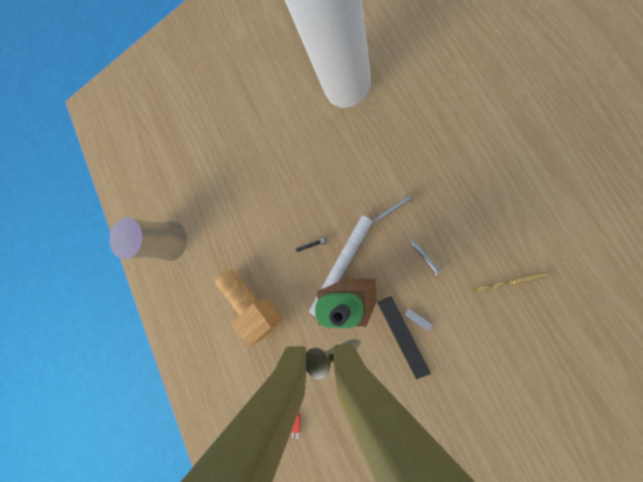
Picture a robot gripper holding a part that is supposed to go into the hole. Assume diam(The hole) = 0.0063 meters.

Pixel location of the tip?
(360, 341)
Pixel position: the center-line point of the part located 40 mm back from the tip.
(323, 359)
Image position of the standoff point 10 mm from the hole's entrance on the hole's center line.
(334, 320)
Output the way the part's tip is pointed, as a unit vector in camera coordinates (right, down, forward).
[0.52, 0.11, 0.85]
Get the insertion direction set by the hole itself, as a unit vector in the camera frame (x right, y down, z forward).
[0.26, 0.05, 0.96]
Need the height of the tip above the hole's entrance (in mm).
19.6 mm
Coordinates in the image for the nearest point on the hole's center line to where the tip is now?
(330, 324)
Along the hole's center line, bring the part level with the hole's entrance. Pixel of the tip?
(364, 331)
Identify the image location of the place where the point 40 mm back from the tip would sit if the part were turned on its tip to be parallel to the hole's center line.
(348, 369)
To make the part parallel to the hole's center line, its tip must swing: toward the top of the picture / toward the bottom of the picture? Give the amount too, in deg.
Up, 3°
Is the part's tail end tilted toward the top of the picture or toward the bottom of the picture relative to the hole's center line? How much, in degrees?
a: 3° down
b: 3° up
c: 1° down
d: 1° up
b
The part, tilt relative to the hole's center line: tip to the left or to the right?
Right
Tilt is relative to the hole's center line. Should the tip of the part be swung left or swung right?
It should be swung left.
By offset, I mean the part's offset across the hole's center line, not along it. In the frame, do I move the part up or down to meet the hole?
up
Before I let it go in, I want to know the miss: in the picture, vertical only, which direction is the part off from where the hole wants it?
Down
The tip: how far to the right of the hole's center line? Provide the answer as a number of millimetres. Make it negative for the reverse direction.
16.7
